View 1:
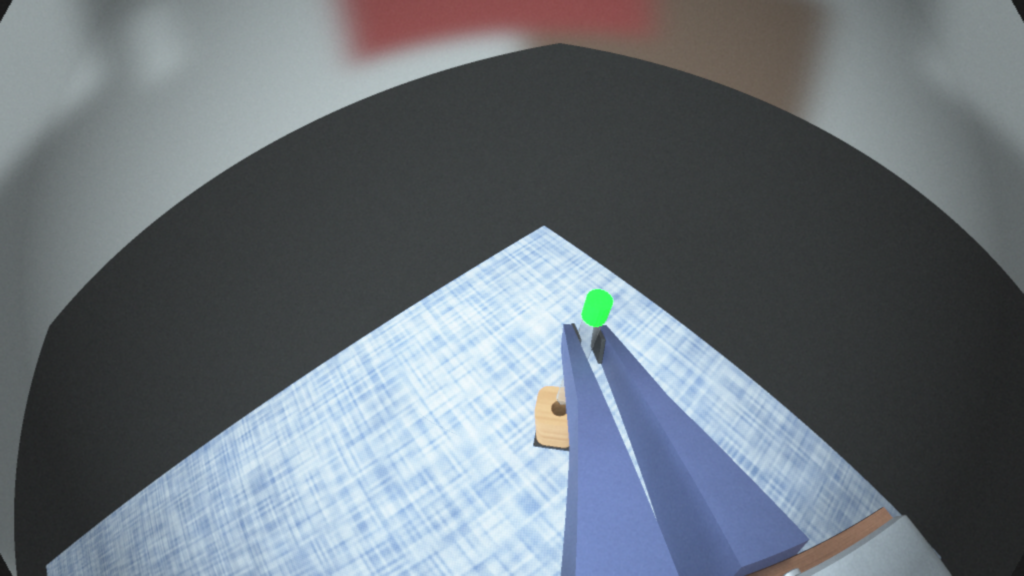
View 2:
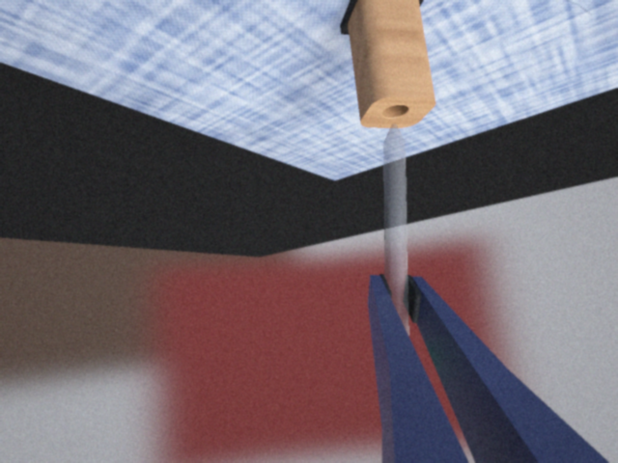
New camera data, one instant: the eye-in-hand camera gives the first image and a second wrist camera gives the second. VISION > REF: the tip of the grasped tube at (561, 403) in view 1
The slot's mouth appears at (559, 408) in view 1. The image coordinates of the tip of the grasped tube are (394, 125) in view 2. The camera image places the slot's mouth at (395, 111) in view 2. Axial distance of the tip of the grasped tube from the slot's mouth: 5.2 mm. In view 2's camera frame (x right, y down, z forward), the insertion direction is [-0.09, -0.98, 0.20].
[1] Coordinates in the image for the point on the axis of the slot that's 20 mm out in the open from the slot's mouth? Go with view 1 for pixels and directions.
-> (560, 395)

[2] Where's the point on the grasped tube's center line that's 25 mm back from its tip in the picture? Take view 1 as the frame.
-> (568, 385)

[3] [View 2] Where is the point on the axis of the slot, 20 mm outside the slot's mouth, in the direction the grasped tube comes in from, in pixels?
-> (401, 157)

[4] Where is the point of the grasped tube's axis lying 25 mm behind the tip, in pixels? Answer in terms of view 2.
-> (394, 182)

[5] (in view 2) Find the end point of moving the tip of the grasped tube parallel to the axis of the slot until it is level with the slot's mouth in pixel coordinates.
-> (392, 113)

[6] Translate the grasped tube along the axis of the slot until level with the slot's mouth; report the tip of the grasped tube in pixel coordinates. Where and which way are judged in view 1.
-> (561, 406)

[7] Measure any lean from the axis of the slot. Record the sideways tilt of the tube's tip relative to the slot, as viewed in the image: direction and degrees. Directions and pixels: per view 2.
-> Right, 7°

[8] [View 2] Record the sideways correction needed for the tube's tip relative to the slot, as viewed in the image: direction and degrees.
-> Left, 7°
